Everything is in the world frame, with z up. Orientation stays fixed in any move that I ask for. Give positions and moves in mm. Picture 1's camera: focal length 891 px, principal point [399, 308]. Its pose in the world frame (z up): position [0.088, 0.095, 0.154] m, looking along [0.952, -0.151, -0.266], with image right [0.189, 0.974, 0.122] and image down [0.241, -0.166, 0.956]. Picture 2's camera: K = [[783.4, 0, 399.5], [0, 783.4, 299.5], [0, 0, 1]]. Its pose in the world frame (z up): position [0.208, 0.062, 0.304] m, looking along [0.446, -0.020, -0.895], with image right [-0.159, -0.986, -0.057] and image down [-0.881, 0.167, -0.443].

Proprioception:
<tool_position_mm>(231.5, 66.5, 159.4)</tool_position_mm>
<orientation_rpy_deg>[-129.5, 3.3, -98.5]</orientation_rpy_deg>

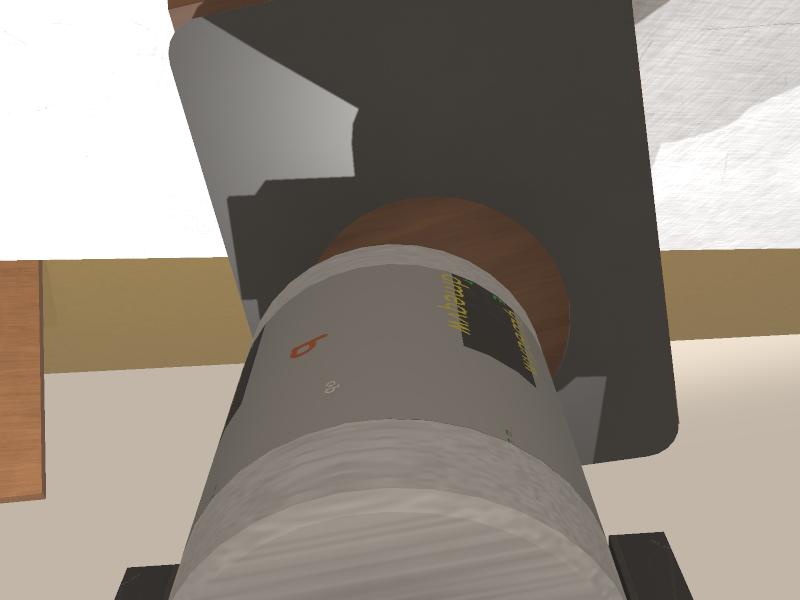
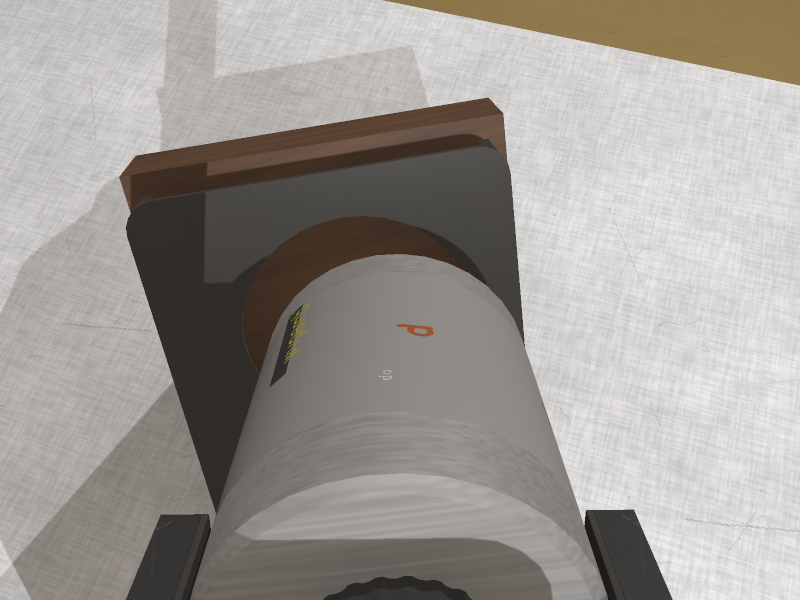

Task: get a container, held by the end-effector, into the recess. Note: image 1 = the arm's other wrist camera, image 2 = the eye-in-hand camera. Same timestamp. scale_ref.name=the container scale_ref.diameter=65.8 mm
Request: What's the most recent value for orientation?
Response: [-129.5, 3.3, -98.5]
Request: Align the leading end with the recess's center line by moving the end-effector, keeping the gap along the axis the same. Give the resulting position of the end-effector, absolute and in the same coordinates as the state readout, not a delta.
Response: (231.7, 74.5, 159.6)
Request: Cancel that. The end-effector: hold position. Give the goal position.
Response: (231.5, 66.5, 159.4)
